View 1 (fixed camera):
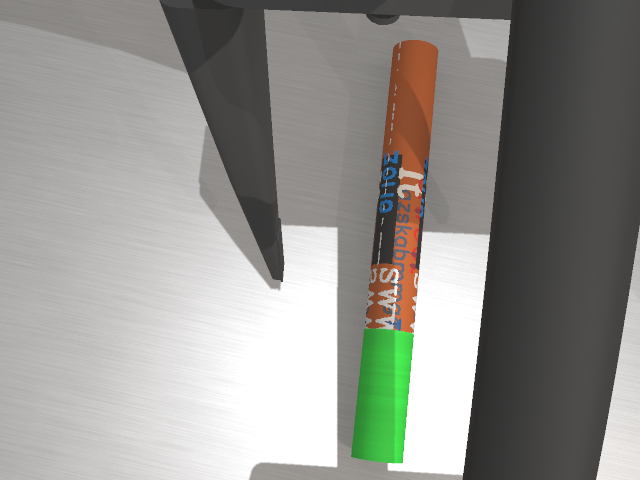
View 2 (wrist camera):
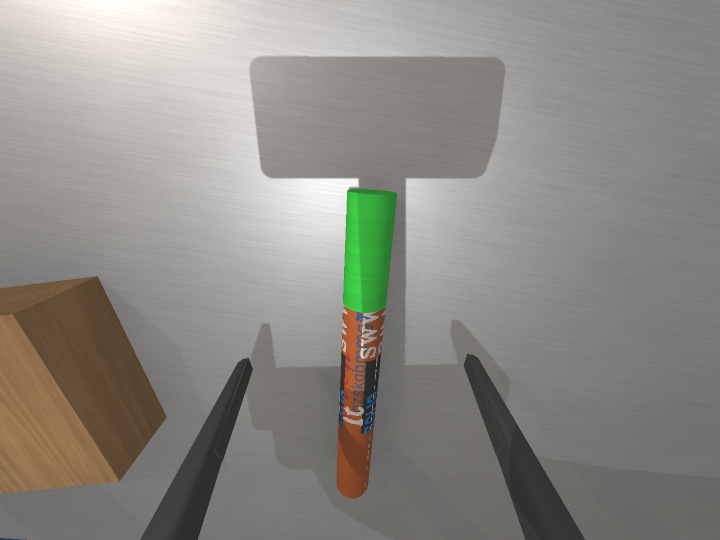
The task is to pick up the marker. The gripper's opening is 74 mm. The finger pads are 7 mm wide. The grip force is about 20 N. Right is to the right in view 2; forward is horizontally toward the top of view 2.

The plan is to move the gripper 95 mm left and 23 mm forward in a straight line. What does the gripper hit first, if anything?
The block
